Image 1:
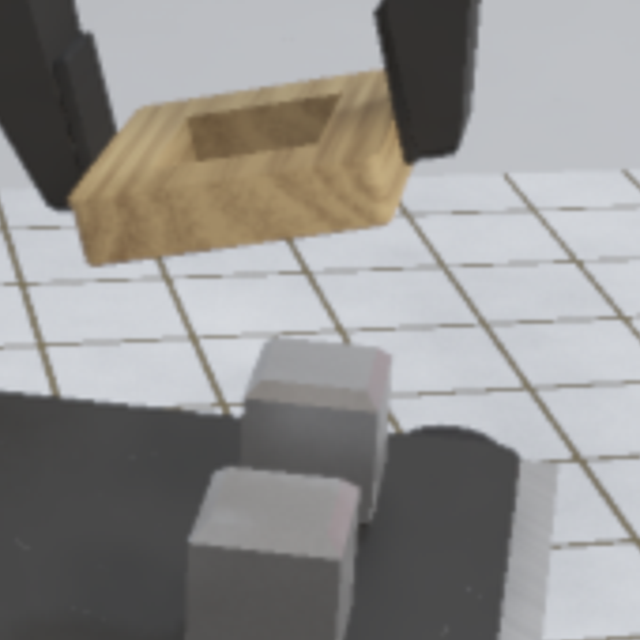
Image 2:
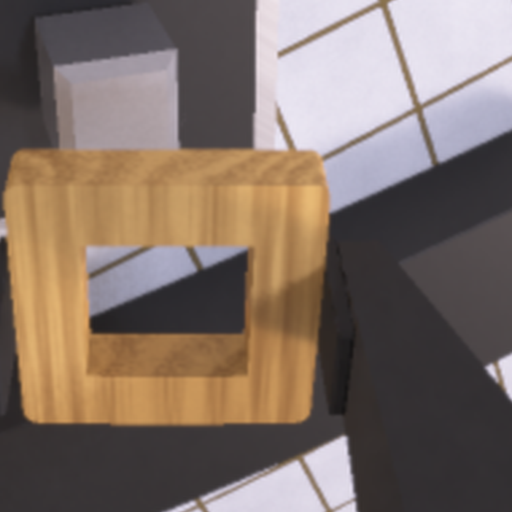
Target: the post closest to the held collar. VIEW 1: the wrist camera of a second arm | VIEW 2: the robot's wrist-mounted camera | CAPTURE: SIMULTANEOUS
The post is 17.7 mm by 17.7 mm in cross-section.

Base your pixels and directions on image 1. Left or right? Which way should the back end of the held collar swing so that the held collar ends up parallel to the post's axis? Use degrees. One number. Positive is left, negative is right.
-14.7
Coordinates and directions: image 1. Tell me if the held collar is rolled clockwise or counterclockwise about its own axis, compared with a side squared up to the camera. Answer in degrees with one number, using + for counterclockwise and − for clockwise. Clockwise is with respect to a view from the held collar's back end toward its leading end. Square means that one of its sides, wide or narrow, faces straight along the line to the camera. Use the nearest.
-14.4
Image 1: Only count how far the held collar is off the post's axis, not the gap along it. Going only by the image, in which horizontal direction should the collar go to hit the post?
Rightward
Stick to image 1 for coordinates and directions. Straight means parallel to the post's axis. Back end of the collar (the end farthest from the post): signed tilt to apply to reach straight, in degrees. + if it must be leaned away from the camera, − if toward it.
-3.4°
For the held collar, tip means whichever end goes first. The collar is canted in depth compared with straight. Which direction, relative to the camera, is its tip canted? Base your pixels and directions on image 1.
Toward the camera
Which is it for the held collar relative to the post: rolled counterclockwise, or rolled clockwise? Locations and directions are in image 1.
clockwise
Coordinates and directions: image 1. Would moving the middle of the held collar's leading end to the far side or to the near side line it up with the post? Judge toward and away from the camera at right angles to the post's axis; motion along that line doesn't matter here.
near side
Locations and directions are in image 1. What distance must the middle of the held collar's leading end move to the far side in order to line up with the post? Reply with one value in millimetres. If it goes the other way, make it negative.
-2
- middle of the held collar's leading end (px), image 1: [264, 195]
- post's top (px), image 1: [276, 499]
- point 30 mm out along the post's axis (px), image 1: [289, 263]
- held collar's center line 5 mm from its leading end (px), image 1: [254, 152]
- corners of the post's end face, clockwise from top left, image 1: [228, 467], [342, 479], [327, 534], [209, 521]
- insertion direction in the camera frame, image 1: [-0.06, 0.88, 0.46]
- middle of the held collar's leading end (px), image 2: [167, 273]
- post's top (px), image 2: [121, 119]
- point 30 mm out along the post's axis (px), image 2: [177, 240]
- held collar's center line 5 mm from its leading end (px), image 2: [167, 300]
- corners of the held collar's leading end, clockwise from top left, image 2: [11, 147], [322, 147], [303, 379], [30, 379]
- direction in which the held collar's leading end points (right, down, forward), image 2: [0.00, -0.44, 0.90]
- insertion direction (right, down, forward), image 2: [-0.26, -0.44, 0.86]
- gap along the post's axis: 37 mm
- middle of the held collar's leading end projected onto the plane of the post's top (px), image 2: [98, 116]
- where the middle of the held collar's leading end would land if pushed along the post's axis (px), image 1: [250, 492]
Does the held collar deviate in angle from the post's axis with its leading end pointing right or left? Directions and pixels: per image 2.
right
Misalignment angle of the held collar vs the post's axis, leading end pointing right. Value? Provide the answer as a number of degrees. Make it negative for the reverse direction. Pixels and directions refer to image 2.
13.9
